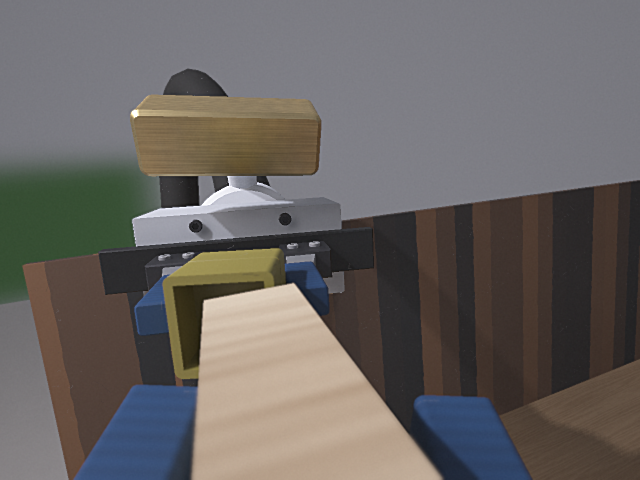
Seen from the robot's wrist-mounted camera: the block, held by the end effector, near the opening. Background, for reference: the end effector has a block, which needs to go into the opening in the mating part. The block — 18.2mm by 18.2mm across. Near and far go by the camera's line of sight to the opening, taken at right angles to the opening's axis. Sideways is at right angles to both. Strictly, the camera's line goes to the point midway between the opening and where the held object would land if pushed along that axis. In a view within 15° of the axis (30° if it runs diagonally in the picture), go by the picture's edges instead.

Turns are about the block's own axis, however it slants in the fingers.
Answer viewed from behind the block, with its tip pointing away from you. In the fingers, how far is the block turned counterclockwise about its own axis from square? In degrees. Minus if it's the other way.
+9
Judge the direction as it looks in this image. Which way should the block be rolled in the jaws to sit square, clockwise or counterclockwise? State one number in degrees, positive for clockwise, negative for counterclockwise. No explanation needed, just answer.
+9
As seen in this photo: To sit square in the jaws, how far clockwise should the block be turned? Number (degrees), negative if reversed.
+9
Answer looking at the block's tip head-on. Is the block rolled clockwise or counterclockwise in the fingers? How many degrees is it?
Clockwise, 9°
